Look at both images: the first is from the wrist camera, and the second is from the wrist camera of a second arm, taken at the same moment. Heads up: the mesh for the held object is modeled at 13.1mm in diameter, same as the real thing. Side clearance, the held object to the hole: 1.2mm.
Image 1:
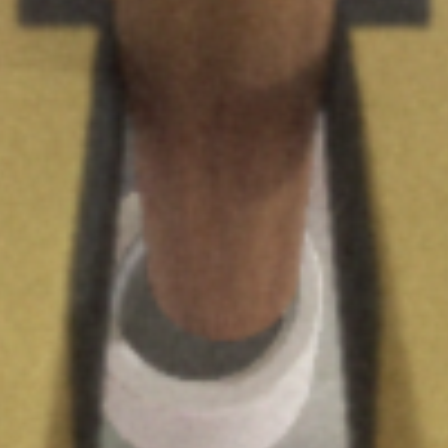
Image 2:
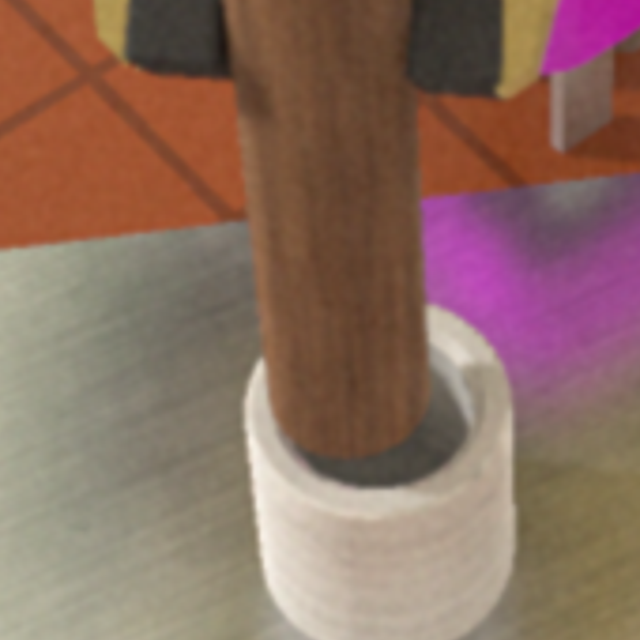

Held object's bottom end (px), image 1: [223, 264]
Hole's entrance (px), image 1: [199, 289]
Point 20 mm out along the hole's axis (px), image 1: [196, 215]
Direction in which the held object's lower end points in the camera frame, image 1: [0.00, 0.49, 0.87]
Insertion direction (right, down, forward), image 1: [0.00, 0.49, 0.87]
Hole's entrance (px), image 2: [378, 402]
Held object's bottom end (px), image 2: [349, 389]
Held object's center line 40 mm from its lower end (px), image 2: [324, 75]
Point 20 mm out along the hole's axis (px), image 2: [368, 256]
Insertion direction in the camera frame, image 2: [0.01, 0.66, 0.76]
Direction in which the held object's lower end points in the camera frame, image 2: [0.01, 0.66, 0.76]
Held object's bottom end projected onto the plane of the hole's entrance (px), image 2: [351, 412]
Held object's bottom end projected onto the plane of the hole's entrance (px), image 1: [223, 276]
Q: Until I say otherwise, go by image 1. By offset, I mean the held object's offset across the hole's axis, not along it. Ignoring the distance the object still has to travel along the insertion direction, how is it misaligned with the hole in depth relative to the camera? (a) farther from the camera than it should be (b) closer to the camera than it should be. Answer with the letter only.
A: a
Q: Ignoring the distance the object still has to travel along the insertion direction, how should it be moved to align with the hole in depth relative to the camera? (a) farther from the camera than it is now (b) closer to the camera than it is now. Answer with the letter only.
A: b
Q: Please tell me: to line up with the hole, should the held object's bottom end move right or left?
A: Left
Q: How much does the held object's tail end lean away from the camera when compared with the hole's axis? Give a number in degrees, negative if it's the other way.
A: 0
